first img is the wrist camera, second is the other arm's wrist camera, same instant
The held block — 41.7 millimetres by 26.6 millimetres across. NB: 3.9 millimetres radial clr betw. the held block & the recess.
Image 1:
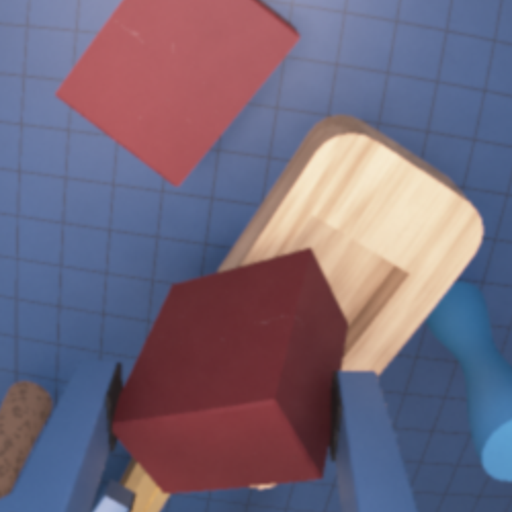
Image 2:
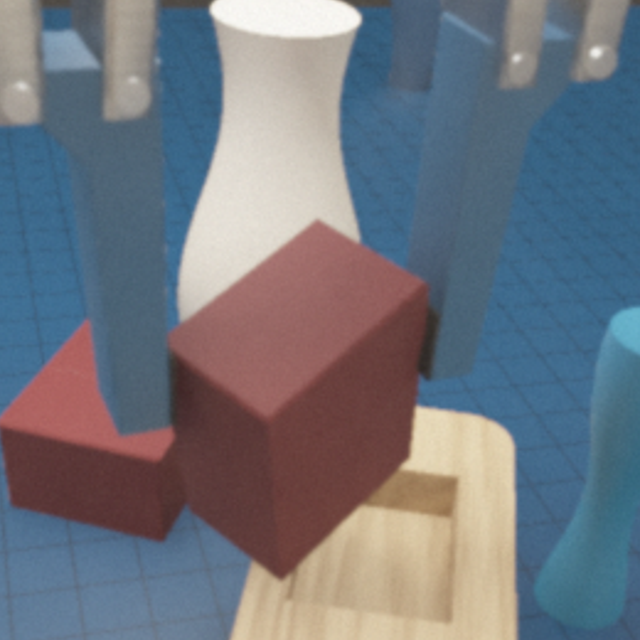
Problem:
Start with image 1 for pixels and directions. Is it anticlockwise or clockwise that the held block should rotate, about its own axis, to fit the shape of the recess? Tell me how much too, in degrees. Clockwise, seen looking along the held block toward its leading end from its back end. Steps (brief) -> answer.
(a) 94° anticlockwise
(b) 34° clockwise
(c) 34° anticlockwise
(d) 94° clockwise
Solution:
Across its leading end, its midline runs from x=197, y=317 to x=328, y=285
Matched to the recess, that would run from x=224, y=343 to x=300, y=256
So it's rolled about 34° clockwise
So: c

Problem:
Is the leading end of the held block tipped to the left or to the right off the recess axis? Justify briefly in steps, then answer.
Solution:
Leading end at x=260, y=302
50 mm back along its center line: x=215, y=445
If it were straight, that would be at x=258, y=412
The difference has a component of 47.8 px to the left
At about 4.65 px/mm, that's 47.8 / 4.65 = 10.3 mm
Its back end leans asin(10.3 / 50) = 12° that way, so its leading end points to the right
So: Right

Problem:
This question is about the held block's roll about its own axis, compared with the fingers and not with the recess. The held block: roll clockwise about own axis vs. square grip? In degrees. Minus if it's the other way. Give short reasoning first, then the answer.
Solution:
Across its leading end, its midline runs from x=197, y=317 to x=328, y=285
Square in the fingers, that would run from x=188, y=291 to x=333, y=313
So it's rolled about 27° anticlockwise
So: -27

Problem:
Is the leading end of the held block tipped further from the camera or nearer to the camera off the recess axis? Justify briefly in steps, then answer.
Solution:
Leading end at x=260, y=302
50 mm back along its center line: x=215, y=445
If it were straight, that would be at x=258, y=412
The difference has a component of 36.6 px further from the camera
At about 3.62 px/mm, that's 36.6 / 3.62 = 10.1 mm
Its back end leans asin(10.1 / 50) = 12° that way, so its leading end points nearer to the camera
So: Nearer

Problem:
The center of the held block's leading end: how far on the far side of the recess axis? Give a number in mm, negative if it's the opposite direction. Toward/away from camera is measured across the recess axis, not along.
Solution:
-10.1
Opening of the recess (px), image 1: x=313, y=311
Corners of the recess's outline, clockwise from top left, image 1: x=312, y=214, x=409, y=273, x=313, y=395, x=219, y=345
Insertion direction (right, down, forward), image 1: [0.11, -0.34, 0.94]
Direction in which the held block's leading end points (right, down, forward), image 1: [0.28, -0.53, 0.80]
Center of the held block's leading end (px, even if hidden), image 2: x=301, y=485
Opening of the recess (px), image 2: x=379, y=533
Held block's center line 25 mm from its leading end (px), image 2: x=298, y=412
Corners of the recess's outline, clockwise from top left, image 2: x=317, y=457, x=459, y=476, x=452, y=624, x=285, y=600
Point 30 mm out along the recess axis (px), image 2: x=395, y=423
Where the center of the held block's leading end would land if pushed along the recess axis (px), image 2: x=298, y=525
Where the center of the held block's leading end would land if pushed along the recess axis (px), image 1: x=260, y=284

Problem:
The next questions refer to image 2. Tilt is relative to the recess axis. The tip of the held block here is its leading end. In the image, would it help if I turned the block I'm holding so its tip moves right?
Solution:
No

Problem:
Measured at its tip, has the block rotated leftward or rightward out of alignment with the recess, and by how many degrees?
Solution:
Rightward, 3°
